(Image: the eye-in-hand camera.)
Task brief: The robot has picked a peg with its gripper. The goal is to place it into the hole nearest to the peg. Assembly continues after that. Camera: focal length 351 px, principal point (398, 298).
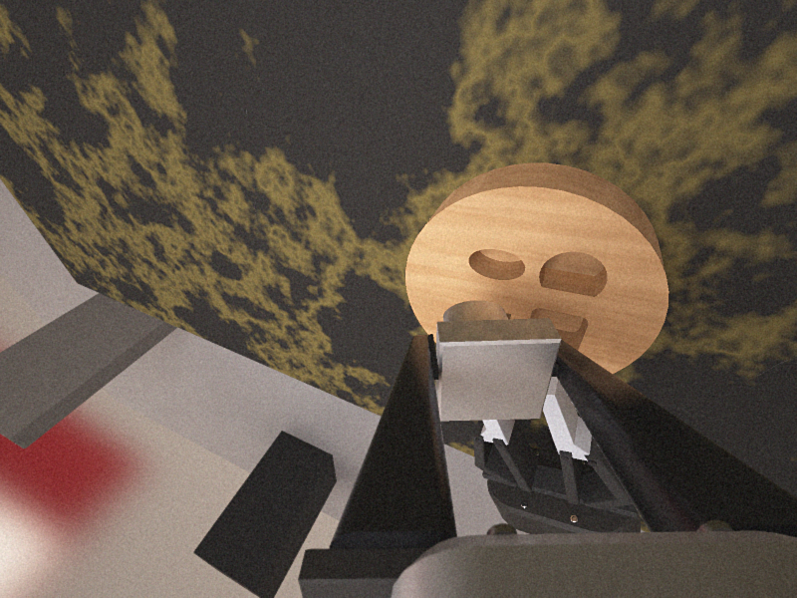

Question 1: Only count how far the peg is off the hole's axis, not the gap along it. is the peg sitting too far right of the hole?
no

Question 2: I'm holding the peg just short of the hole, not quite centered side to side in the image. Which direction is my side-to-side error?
Leftward.

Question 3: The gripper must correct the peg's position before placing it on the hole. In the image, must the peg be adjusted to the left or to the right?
To the right

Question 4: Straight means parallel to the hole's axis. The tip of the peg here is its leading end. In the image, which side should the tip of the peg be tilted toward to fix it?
Right

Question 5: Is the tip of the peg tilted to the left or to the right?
The tip is tilted to the left.

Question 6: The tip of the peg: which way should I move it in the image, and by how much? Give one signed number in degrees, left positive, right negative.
-22°

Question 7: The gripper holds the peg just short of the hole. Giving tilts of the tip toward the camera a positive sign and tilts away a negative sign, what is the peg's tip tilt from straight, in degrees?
-12°
